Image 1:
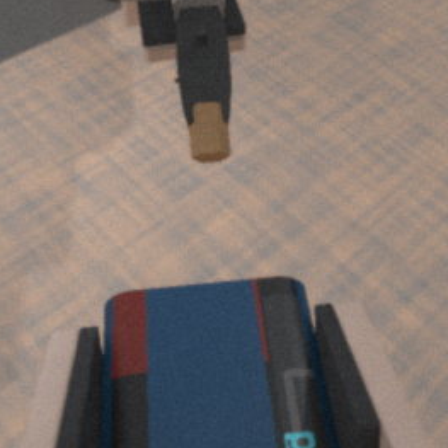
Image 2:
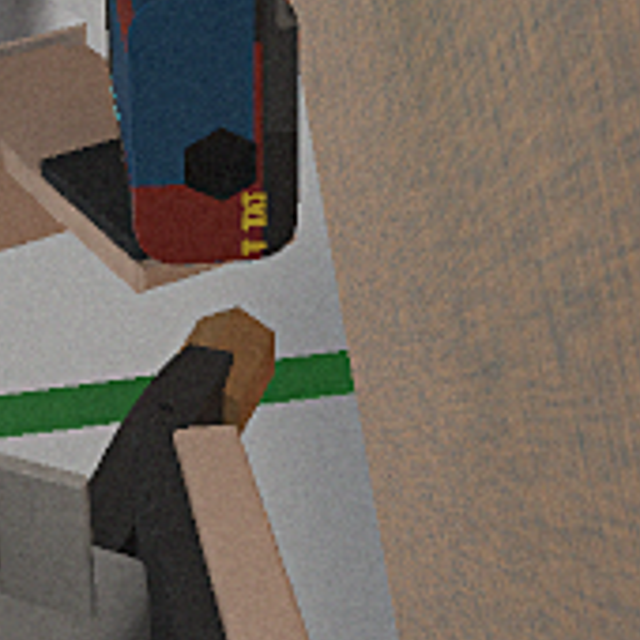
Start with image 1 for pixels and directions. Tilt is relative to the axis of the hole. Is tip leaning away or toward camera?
away
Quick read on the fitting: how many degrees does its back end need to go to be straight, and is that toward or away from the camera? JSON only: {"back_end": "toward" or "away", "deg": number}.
{"back_end": "away", "deg": 27}
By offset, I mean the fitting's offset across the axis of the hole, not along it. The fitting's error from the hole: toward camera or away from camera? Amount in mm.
Toward camera, 3 mm.
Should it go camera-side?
No.
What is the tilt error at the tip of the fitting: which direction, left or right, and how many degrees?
Left, 2°
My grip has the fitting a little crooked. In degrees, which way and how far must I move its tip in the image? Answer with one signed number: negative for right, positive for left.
-2°
